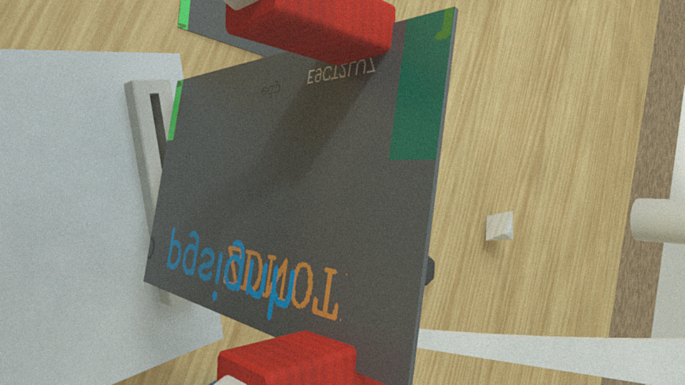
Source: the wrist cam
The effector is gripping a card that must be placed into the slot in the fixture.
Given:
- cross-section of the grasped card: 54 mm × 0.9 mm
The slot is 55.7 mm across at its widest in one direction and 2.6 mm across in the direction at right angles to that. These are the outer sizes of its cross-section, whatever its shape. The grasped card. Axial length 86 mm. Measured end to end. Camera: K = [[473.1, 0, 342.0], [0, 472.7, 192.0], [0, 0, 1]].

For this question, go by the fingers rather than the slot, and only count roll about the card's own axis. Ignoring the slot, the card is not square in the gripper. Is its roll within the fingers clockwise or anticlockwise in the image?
Clockwise

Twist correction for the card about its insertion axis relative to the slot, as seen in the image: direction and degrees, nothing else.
counterclockwise 19°

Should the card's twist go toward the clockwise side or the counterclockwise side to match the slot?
counterclockwise

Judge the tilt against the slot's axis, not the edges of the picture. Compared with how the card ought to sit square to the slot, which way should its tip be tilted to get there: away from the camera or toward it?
Away from the camera

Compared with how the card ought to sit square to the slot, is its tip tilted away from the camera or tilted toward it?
Toward it

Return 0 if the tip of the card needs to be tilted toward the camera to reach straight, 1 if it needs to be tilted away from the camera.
1

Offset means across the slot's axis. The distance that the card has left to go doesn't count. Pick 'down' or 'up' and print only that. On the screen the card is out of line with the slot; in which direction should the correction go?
down

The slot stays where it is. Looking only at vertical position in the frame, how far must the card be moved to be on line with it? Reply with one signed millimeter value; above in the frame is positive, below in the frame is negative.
-3.8 mm

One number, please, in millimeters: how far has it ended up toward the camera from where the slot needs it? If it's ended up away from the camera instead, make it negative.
+4.4 mm
